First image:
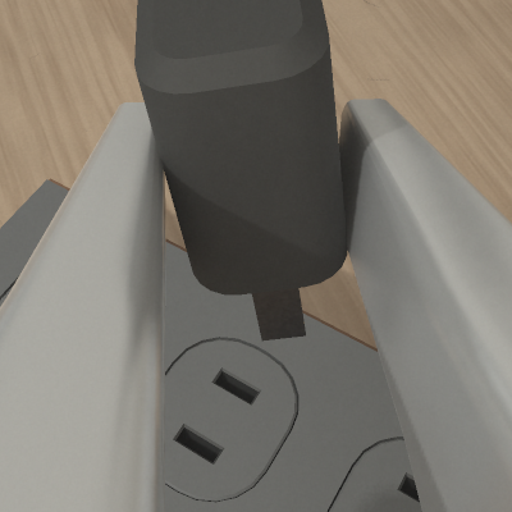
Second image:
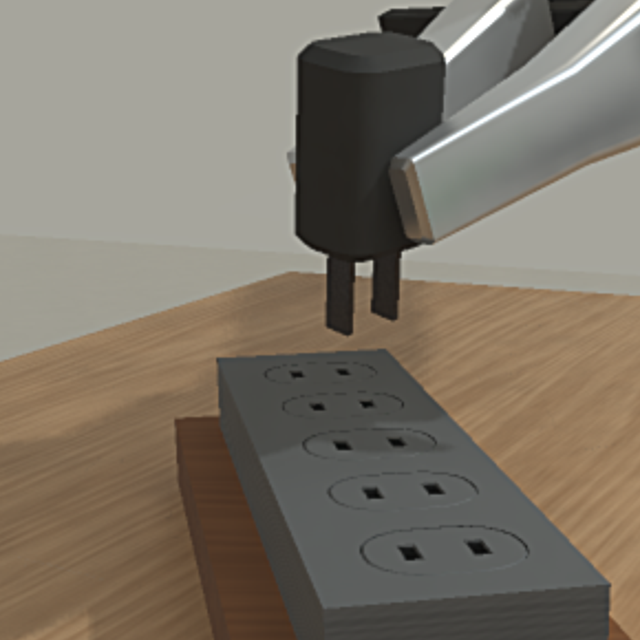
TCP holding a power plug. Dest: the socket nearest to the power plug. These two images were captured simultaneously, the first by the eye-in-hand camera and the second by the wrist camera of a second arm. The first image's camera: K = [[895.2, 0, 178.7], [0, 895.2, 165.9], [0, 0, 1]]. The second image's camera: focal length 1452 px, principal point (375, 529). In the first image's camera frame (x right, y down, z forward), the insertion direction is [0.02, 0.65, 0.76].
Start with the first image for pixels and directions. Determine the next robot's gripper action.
Swing the power plug's tail end 10.0° to the right and 3.9° nearer to the camera, pivoting on its bottom. Roll it 34.0° clockwise, as seen from its tail end. Shift the power plug 8.6 mm to the left and 3.3 mm nearer to the camera. Then guide it straight in.
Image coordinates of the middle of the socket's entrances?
(217, 414)
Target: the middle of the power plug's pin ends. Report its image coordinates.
(280, 299)
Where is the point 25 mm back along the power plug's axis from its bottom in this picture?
(258, 183)
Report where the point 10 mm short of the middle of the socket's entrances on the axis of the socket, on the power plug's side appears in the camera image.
(218, 388)
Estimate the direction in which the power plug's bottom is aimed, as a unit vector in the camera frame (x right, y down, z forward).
[0.19, 0.70, 0.69]
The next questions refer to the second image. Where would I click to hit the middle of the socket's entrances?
(402, 490)
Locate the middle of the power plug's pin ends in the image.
(361, 324)
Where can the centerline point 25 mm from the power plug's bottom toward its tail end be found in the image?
(366, 202)
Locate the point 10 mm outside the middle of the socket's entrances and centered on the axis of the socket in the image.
(402, 443)
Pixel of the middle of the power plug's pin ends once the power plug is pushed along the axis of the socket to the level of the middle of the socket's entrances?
(364, 483)
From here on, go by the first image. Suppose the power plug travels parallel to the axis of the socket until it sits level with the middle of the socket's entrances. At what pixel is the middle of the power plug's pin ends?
(268, 401)
